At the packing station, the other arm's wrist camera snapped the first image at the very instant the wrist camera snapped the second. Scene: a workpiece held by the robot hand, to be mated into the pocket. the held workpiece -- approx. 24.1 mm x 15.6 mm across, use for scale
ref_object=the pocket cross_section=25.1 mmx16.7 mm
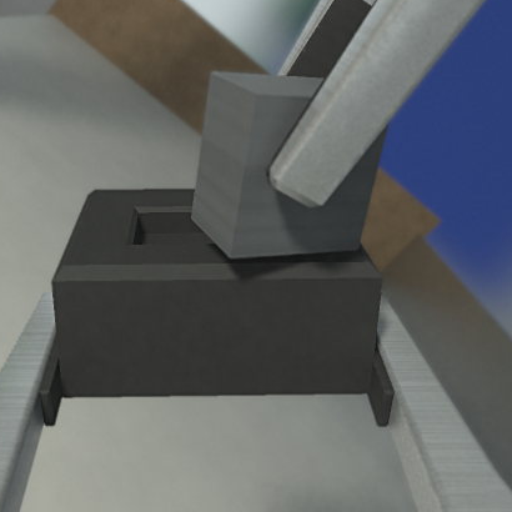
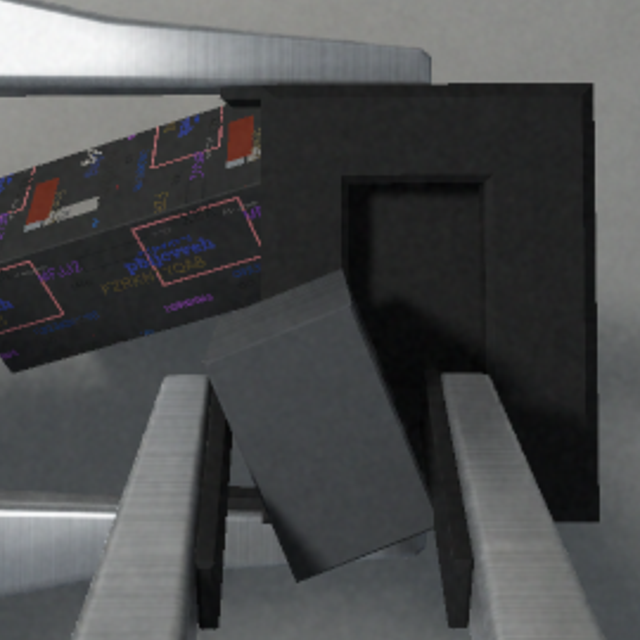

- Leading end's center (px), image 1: (273, 235)
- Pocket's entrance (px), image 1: (201, 223)
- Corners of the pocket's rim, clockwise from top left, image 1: (138, 208), (262, 207), (273, 240), (132, 242)
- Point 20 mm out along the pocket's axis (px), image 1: (201, 119)
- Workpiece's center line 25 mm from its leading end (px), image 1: (300, 89)
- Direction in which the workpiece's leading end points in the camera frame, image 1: [-0.12, 0.93, 0.36]
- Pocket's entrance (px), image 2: (418, 285)
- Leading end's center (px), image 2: (319, 385)
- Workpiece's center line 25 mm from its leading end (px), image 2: (323, 443)
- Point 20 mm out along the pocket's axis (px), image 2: (436, 287)
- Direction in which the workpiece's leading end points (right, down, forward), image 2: [0.00, -0.10, 0.99]
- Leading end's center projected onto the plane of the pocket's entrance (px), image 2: (318, 383)
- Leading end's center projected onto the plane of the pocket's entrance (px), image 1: (272, 249)

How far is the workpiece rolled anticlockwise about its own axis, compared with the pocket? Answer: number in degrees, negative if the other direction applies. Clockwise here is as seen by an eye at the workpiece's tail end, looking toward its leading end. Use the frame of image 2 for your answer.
+22

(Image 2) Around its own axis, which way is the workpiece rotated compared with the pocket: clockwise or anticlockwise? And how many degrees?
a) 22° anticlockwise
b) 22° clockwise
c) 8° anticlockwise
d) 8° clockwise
a

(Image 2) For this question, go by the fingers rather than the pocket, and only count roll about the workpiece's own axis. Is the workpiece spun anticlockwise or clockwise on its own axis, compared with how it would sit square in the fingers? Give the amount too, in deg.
Anticlockwise, 22°

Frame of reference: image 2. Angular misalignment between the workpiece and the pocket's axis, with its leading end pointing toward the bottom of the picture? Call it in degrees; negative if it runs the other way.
-8

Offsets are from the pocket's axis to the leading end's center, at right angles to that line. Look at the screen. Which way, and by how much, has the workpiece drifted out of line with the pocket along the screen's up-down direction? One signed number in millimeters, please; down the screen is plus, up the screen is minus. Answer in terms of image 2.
+11.9 mm

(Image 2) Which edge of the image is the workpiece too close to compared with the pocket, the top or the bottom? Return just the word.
bottom

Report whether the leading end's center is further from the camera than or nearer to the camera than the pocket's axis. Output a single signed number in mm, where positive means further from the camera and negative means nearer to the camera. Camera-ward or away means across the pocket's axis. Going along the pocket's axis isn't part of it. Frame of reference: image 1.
-11.1

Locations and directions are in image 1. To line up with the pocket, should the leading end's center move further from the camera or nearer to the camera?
Further
